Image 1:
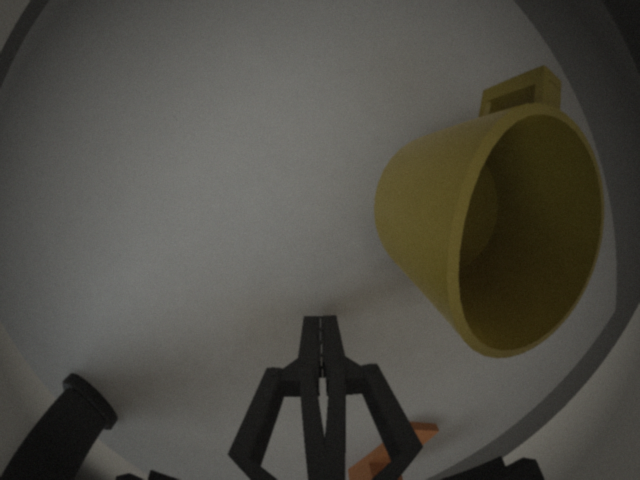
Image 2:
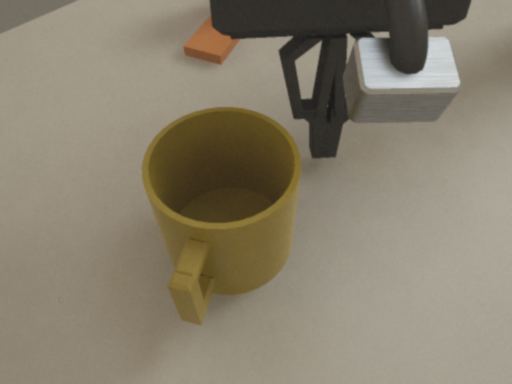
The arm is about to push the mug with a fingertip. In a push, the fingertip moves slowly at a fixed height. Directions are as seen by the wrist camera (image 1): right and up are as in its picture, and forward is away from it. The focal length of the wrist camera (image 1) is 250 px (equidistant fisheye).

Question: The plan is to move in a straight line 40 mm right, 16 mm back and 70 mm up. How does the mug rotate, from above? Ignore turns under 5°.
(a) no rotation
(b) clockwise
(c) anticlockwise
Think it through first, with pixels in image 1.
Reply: The push goes from (320, 325) to (396, 201).
In image 1, it goes mostly up.
The center of mass is at (479, 206). Projected to the push's height, it's at (454, 201).
The push's line passes left of the center of mass.
Pushing up, left of the center of mass, turns it clockwise.
Answer: b
